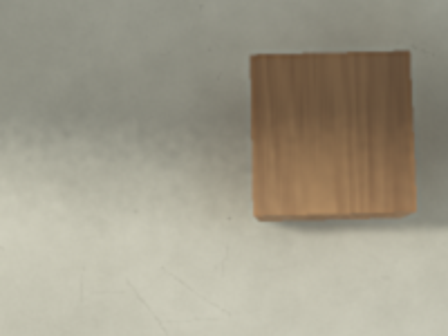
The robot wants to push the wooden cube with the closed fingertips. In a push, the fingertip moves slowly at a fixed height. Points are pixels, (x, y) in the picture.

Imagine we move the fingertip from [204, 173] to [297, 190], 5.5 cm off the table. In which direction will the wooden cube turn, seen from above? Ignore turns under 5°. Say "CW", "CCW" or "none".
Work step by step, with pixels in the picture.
In the picture, it goes mostly right.
The center of mass is at [330, 141]. Projected to the push's height, it's at [331, 134].
The push's line passes below the center of mass.
Pushing right, below the center of mass, turns it counterclockwise.
Answer: CCW
